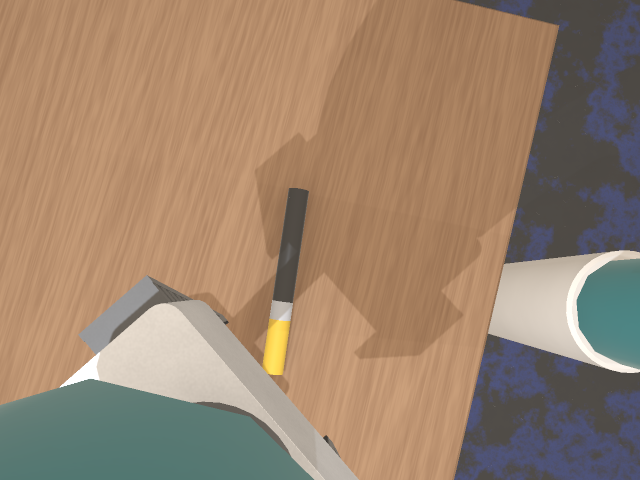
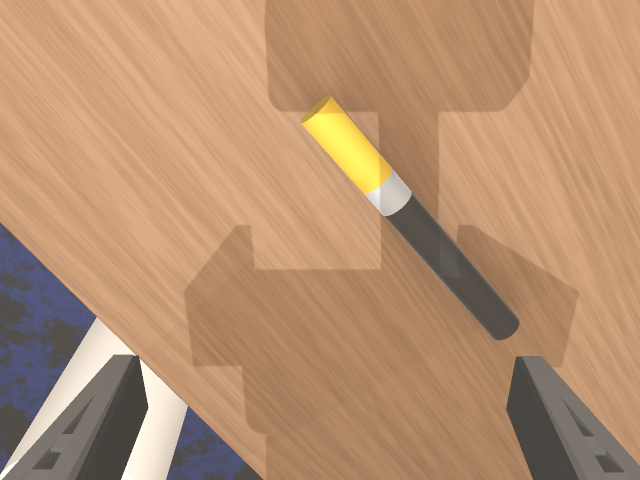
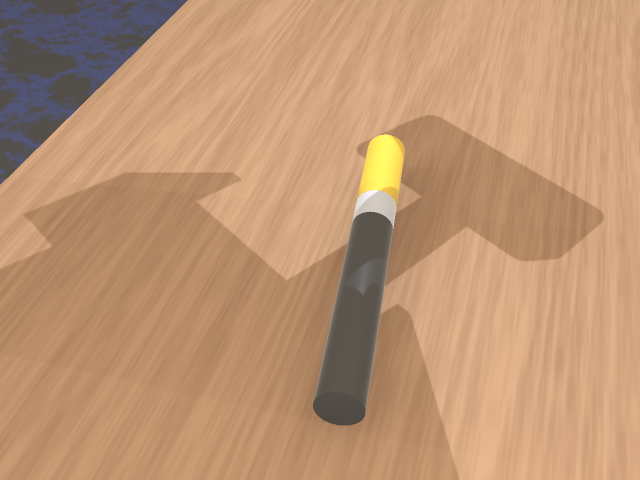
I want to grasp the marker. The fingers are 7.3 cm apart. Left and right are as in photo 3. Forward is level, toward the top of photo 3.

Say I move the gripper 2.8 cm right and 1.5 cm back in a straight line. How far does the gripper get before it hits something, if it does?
All the way
